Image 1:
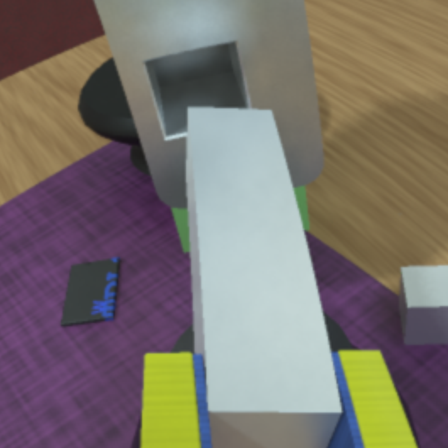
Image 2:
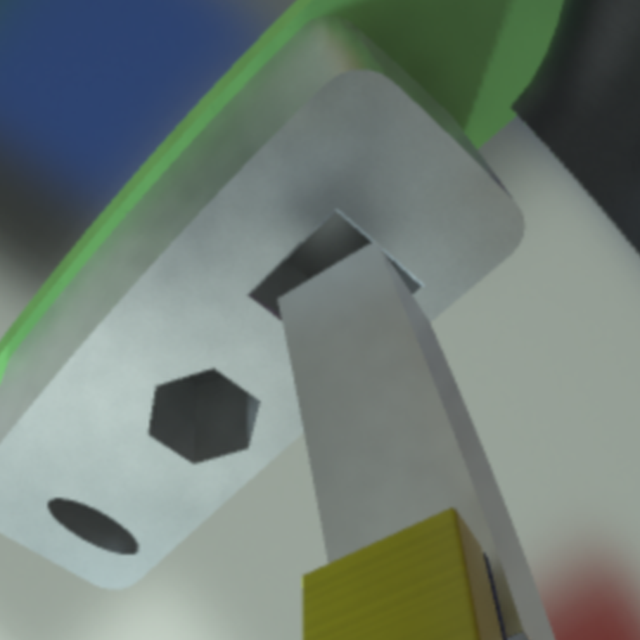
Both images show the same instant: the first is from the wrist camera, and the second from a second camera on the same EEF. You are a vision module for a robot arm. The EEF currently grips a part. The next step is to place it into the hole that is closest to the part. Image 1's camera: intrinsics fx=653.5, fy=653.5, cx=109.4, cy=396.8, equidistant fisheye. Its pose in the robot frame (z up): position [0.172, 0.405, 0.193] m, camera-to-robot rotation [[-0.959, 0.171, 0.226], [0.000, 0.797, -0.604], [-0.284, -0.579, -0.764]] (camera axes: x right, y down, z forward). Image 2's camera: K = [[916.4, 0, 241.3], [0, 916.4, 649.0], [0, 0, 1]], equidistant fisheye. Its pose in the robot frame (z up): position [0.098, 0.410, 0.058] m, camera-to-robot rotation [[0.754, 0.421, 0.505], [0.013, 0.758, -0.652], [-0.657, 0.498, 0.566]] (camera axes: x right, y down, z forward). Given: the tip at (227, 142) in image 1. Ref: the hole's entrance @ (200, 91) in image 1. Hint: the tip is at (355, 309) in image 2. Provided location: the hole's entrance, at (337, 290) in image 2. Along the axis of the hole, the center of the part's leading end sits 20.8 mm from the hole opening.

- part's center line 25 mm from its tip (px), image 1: (236, 201)
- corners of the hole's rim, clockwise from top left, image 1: (144, 62), (236, 42), (251, 120), (166, 138)
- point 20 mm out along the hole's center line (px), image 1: (208, 126)
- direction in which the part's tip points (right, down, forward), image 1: [0.05, -0.81, 0.58]
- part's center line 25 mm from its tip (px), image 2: (380, 385)
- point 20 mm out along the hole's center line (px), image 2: (348, 337)
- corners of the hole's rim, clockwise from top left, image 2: (251, 294), (336, 212), (422, 287), (338, 362)
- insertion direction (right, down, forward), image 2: [-0.01, -0.76, 0.65]
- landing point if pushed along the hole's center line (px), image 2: (343, 262)
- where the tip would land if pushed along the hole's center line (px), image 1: (216, 105)
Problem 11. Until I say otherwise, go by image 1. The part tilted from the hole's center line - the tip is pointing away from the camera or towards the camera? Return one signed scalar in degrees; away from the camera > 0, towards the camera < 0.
-1
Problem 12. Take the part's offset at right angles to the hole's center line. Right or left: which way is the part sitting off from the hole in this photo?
right
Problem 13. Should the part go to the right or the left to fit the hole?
It should go to the left.
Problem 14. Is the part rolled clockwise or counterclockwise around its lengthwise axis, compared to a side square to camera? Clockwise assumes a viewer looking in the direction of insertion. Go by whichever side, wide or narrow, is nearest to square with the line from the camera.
clockwise
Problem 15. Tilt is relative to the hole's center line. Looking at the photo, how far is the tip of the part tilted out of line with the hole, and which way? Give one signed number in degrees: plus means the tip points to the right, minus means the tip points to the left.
3°
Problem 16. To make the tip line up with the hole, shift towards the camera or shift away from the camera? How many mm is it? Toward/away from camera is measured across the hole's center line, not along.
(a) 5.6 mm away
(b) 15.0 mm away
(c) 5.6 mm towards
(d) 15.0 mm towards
c
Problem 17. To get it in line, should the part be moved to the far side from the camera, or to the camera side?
To the camera side, 5.6 mm.
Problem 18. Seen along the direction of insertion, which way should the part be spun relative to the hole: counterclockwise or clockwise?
It should be spun counterclockwise.
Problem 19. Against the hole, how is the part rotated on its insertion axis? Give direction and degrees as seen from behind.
Clockwise 14°
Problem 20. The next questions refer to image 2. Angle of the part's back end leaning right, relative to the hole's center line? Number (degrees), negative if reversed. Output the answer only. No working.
+2
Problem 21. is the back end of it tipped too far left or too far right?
right
